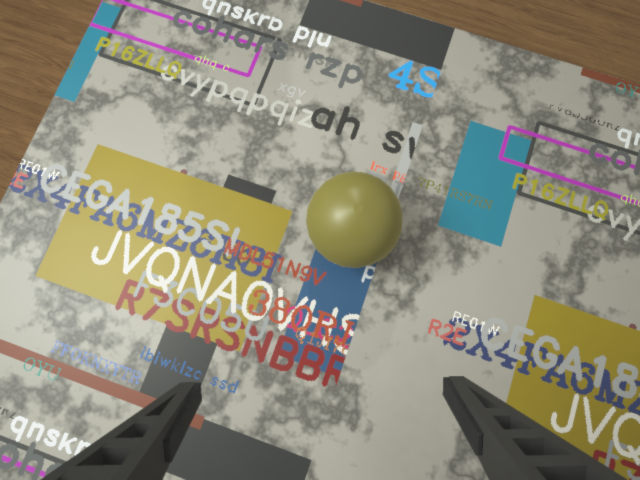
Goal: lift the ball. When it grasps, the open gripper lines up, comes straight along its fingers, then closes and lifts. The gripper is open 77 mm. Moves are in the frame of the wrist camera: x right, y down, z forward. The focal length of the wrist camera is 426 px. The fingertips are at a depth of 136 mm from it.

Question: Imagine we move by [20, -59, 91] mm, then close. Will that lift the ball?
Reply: Yes.

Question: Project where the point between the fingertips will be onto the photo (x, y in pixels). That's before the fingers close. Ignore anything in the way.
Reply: [359, 217]

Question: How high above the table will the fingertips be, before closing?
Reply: 31 mm
